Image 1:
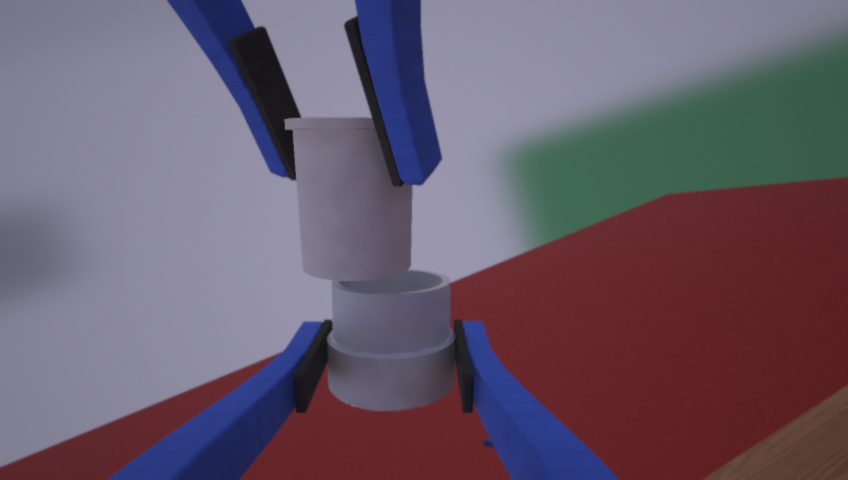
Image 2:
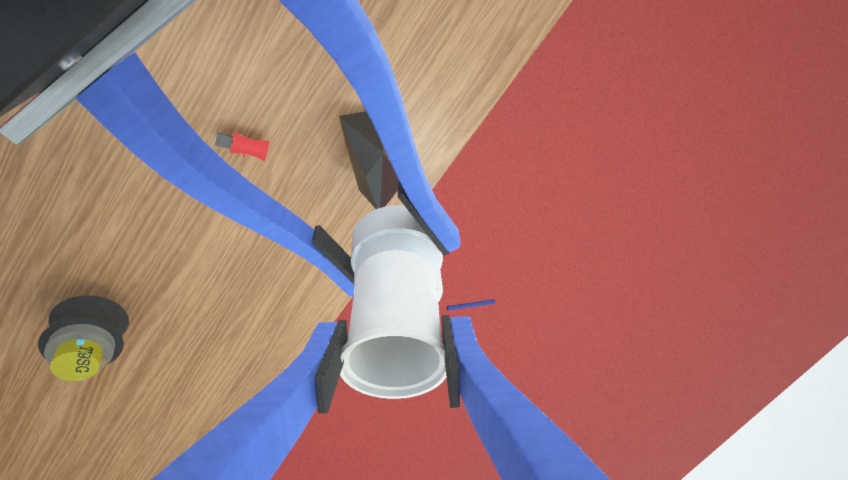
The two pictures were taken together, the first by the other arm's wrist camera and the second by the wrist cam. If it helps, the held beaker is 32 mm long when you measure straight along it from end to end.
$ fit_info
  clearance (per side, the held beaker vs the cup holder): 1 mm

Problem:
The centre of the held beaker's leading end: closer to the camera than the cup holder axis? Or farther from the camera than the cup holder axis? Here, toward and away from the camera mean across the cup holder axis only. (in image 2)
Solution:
closer
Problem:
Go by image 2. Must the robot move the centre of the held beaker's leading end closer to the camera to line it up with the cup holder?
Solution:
no
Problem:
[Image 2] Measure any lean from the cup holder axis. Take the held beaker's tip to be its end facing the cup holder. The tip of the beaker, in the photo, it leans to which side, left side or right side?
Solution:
right
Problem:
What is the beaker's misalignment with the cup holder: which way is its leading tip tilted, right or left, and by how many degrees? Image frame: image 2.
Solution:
Right, 2.6 degrees
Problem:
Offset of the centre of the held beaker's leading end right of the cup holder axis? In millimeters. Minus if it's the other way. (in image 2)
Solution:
-0.6
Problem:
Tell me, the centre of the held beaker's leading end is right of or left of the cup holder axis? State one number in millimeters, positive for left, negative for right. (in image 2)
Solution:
0.6
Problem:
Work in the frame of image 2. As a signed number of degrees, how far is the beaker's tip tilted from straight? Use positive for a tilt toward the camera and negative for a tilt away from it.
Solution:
-3.6°
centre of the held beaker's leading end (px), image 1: [357, 265]
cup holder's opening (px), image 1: [391, 280]
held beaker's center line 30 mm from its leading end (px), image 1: [354, 132]
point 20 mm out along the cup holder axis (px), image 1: [390, 202]
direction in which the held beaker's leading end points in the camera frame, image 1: [-0.01, 0.98, 0.21]
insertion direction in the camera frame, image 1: [0.00, 0.99, 0.13]
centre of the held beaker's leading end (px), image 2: [396, 279]
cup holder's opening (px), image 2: [398, 293]
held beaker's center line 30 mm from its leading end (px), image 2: [394, 360]
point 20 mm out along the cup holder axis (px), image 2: [400, 342]
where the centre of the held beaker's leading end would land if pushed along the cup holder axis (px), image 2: [395, 265]
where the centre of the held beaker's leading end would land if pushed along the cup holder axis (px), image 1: [358, 291]
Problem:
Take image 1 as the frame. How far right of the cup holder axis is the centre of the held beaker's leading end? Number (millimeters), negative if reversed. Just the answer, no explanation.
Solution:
-8.2
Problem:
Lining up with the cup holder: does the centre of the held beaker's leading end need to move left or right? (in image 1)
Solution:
right
